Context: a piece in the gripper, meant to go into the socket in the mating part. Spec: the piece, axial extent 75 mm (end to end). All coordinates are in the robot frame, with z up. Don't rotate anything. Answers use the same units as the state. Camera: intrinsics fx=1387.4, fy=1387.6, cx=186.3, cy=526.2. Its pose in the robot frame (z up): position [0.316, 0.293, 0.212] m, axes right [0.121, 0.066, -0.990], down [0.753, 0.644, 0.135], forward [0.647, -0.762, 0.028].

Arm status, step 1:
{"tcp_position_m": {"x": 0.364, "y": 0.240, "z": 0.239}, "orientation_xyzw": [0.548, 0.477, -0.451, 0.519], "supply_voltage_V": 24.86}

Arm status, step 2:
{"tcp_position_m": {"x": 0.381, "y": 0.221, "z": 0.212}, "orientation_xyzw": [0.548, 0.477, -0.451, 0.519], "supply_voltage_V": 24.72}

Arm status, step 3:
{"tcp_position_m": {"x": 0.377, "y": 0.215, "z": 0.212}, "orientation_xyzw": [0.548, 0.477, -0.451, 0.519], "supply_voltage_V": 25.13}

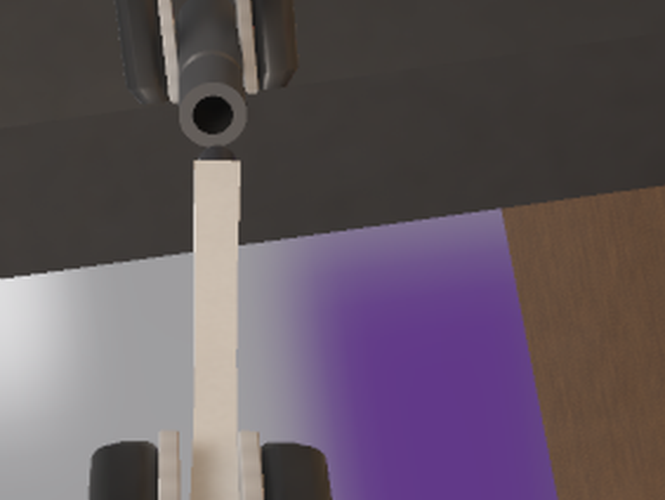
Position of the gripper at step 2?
{"x": 0.381, "y": 0.221, "z": 0.212}
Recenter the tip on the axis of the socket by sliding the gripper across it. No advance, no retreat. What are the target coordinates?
{"x": 0.377, "y": 0.215, "z": 0.212}
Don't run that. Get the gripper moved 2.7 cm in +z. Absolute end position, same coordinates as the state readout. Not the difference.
{"x": 0.377, "y": 0.215, "z": 0.239}
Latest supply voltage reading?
25.13 V
